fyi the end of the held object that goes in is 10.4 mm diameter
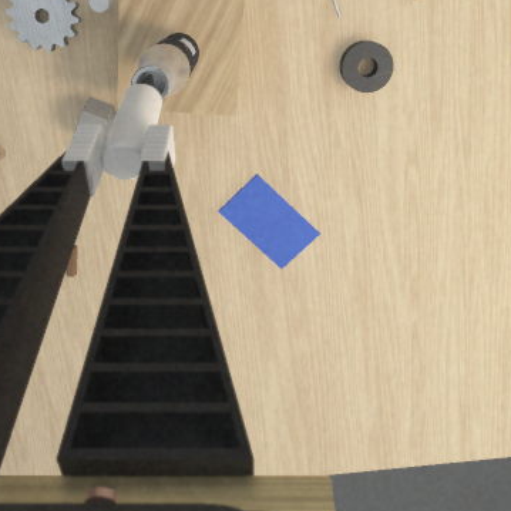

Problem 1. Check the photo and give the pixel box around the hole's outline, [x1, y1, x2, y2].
[136, 70, 164, 99]

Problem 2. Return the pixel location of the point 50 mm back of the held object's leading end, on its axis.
[129, 143]

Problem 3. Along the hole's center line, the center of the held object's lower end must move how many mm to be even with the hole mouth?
Unclear when looking along the axis: about 0 to 13 mm. A look from the side would settle it.

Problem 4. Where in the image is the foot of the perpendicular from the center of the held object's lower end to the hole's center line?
[149, 85]

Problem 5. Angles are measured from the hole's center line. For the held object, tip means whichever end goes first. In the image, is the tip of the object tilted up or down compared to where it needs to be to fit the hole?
up

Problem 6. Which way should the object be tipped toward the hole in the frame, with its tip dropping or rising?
dropping

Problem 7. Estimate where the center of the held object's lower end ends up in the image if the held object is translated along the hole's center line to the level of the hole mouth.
[151, 75]

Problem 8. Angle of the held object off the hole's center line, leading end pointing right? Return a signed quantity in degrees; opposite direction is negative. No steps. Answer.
1.1

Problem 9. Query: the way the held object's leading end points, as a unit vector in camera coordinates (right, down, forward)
[0.00, -0.54, 0.84]

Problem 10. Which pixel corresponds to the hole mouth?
[150, 85]

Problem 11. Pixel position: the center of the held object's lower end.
[150, 76]

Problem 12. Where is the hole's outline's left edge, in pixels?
[135, 85]

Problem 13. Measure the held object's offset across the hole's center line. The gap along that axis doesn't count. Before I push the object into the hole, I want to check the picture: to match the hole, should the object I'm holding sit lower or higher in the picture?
lower
